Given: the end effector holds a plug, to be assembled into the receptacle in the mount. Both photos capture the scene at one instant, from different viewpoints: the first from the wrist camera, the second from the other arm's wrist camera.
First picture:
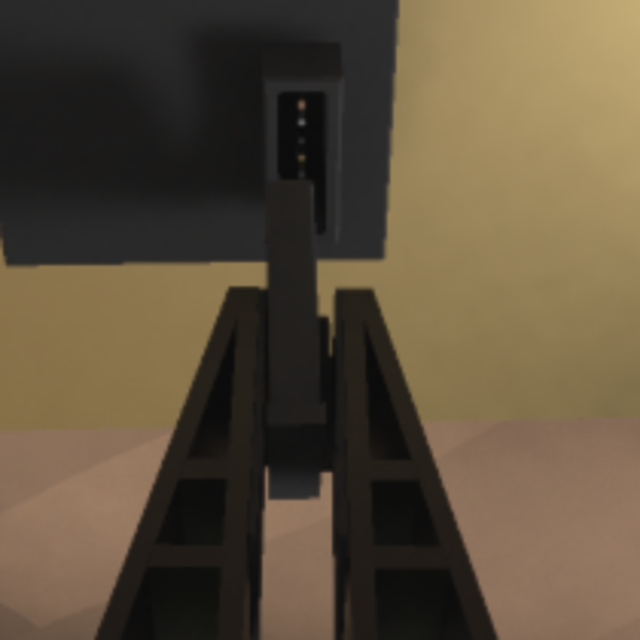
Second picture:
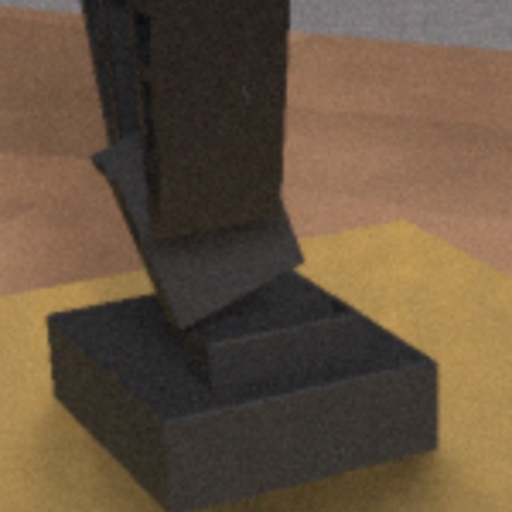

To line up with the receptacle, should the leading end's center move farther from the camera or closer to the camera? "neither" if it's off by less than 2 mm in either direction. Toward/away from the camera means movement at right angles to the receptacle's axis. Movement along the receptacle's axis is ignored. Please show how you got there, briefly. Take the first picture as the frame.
The first picture: leading end at (288, 226), receptacle at (302, 166)
The second picture: leading end at (237, 291), receptacle at (274, 319)
Let g be the gap along the axis, d the offset away from the first picture's camera, and s the offset to the right in the first picture
s ≈ -1.8 mm
In the first picture it looks 6.6 mm out along the axis: 0.64 g + 0.77 d + 0.01 s = 6.6
In the second picture it looks 4.1 mm out along the axis: 0.93 g - 0.16 d - 0.32 s = 4.1
Solving: g = 4.6 mm, d = 4.8 mm
So: Closer
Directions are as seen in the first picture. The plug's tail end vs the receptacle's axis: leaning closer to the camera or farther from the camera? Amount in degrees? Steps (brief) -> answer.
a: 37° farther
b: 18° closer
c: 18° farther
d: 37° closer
Leading end at (288, 226)
20 mm back along its center line: (293, 398)
If it were straight, that would be at (291, 364)
The difference has a component of 42.2 px farther from the camera
At about 6.66 px/mm, that's 42.2 / 6.66 = 6.3 mm
Its tail end leans asin(6.3 / 20) = 18° that way, so its leading end points closer to the camera
So: c
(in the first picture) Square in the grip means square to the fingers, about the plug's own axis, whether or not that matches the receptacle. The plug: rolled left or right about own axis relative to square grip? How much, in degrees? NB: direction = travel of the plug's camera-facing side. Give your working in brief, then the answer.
Across its leading end, its midline runs from (265, 226) to (310, 226)
Square in the fingers, that would run from (265, 227) to (310, 225)
So it's rolled about 1° right
So: Right, 1°
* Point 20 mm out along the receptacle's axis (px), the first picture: (307, 295)
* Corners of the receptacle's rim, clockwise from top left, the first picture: (277, 91), (327, 91), (325, 235), (278, 235)
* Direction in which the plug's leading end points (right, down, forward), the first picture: [-0.04, -0.82, 0.58]
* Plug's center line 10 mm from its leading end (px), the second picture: (212, 231)
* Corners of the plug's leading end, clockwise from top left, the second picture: (166, 320), (291, 252), (306, 263), (180, 332)
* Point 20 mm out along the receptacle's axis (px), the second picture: (268, 183)
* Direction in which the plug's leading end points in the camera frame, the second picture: [0.30, 0.81, 0.50]
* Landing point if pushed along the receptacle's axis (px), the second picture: (238, 322)
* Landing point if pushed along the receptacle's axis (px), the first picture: (287, 199)
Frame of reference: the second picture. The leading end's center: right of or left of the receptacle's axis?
Left
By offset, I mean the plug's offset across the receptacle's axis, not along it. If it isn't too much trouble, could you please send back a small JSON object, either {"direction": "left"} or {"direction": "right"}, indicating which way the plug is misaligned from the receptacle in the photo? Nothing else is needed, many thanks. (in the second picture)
{"direction": "left"}
